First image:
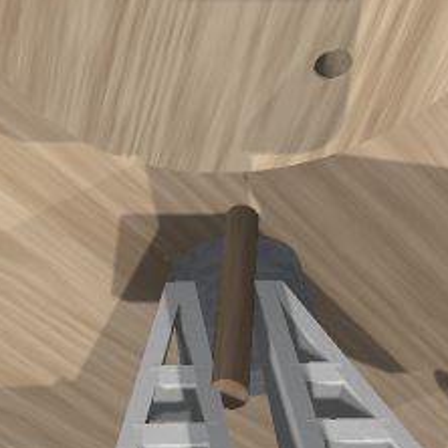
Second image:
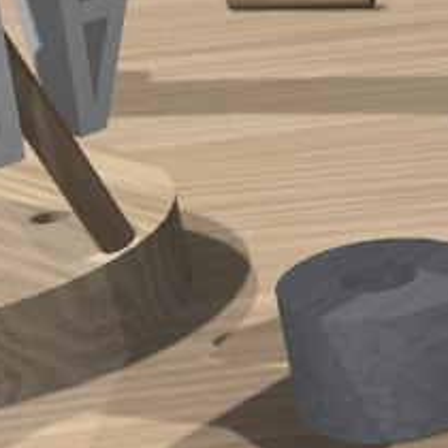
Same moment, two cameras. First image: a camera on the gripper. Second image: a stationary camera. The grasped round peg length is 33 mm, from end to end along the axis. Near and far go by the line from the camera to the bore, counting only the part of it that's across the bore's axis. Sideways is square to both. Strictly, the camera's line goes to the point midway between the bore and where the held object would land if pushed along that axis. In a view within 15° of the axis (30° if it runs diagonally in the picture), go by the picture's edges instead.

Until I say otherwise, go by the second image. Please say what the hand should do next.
Tilt the grasped round peg's back end 18.1° right, pivoting on its tip. Shift the grasped round peg 0.0071 m left and 0.0254 m farther from the camera. Then guide it straight in.
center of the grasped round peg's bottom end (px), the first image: (242, 216)
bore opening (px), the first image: (333, 65)
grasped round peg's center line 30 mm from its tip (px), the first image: (229, 378)
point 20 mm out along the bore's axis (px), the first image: (379, 179)
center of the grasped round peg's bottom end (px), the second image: (119, 244)
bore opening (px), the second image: (50, 215)
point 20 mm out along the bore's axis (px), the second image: (13, 70)
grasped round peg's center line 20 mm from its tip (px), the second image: (26, 102)
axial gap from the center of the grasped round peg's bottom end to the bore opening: 0.0039 m
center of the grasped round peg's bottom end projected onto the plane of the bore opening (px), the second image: (126, 273)
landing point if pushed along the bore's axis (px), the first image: (237, 195)
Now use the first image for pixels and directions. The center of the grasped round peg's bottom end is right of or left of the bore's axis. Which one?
left
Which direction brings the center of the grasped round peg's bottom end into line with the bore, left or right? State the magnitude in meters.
right, 0.0179 m
